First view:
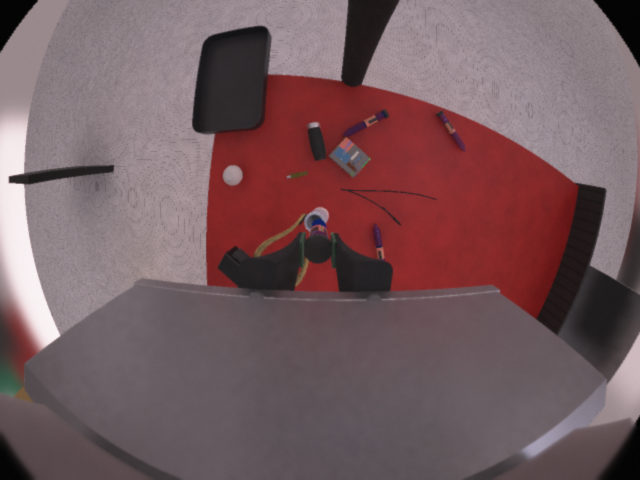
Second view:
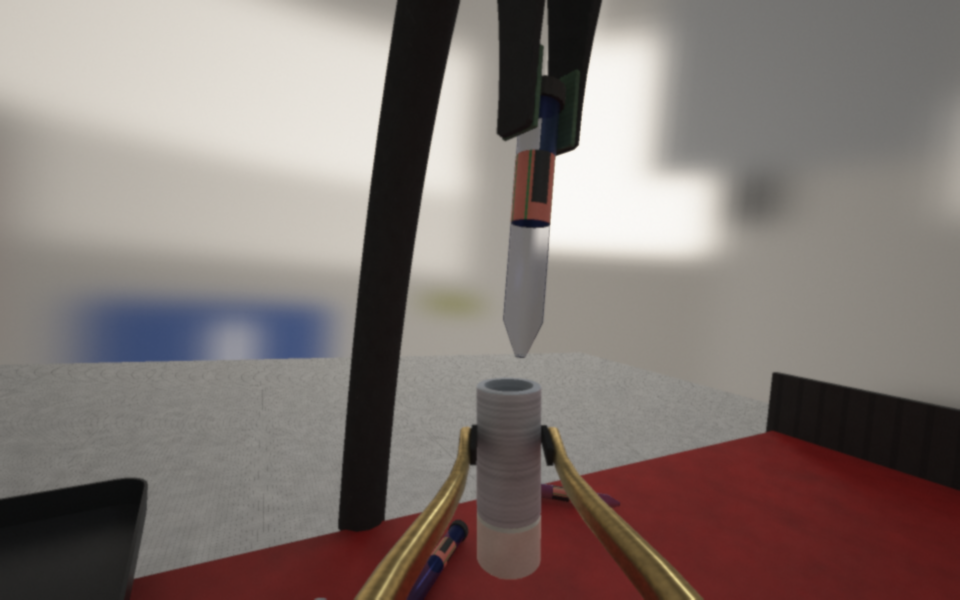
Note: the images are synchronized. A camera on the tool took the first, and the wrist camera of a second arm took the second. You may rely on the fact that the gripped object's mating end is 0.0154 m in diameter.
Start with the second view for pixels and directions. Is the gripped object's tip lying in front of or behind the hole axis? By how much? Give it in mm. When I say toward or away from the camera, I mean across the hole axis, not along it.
Behind, 4.1 mm

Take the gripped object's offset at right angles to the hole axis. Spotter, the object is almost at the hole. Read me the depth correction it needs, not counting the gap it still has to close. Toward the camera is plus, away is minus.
+4.1 mm

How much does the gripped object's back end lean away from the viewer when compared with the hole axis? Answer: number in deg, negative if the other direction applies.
4

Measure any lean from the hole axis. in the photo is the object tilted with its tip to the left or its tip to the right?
left

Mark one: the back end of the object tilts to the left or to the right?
right
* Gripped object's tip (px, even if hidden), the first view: (318, 224)
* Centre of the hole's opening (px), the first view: (314, 222)
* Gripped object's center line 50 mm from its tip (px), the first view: (318, 233)
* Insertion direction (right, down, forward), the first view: [0.12, -0.23, 0.97]
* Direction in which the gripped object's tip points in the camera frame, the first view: [0.02, -0.24, 0.97]
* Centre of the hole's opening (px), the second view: (508, 384)
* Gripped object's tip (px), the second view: (520, 357)
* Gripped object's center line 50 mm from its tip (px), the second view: (530, 227)
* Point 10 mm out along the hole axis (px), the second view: (508, 358)
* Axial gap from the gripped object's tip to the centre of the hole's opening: 9.7 mm
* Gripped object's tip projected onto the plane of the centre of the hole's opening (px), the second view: (520, 382)
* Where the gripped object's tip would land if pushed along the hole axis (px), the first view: (319, 222)

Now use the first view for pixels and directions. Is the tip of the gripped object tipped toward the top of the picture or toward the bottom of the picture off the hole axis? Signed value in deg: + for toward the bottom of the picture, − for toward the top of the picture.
0
